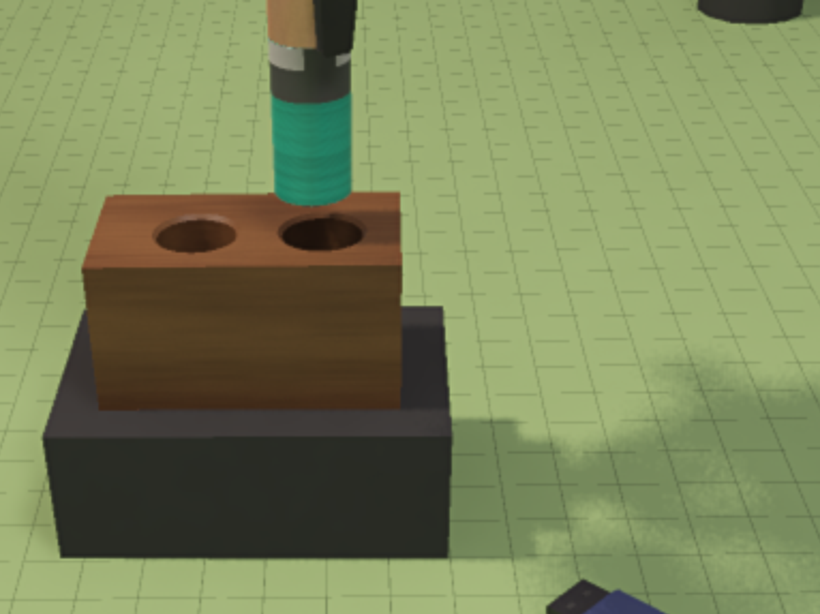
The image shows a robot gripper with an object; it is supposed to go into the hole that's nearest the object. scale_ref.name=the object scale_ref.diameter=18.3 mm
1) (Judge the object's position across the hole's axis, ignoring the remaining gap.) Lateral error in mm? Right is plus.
-2 mm
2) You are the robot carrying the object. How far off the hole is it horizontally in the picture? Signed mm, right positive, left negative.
-2 mm
